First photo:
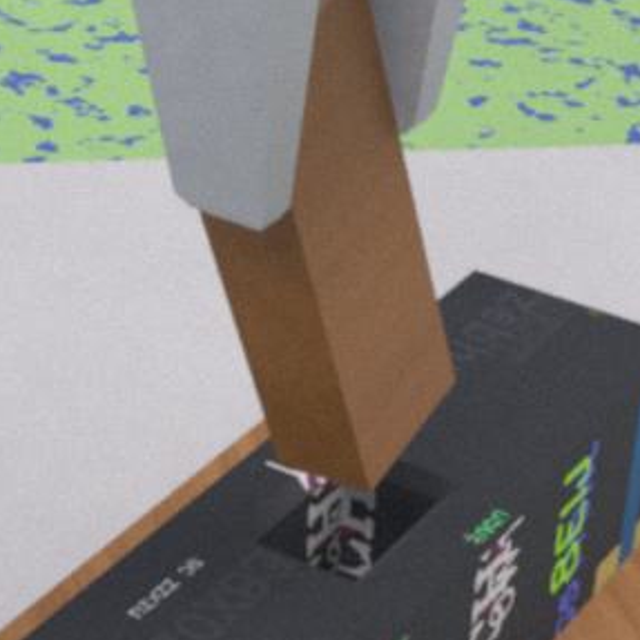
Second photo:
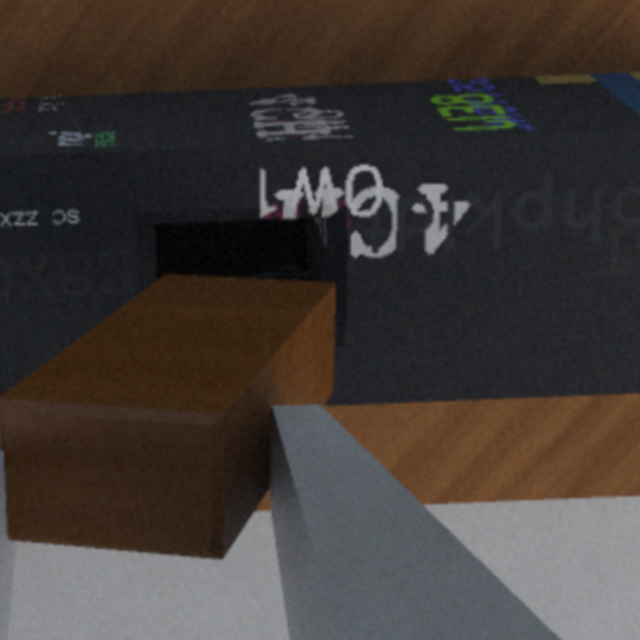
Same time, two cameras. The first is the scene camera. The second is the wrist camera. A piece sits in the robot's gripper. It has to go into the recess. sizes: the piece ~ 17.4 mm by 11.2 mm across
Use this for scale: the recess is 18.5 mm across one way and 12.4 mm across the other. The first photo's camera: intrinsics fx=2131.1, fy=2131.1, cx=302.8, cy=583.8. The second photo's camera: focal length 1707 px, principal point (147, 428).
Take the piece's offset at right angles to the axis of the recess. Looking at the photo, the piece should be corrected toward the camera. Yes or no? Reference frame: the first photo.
No
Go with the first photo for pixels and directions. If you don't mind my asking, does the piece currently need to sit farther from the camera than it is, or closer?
farther
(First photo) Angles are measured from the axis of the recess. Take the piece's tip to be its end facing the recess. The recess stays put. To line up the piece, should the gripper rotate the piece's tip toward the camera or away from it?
Rotate the tip 10.5° toward the camera.
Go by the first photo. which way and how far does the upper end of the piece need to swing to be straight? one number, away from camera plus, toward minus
+10.5°
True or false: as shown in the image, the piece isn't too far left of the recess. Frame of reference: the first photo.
True
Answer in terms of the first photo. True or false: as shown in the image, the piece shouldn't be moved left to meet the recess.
False
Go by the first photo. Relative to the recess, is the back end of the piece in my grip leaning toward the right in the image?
No
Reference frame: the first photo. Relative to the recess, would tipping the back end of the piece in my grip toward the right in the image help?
Yes
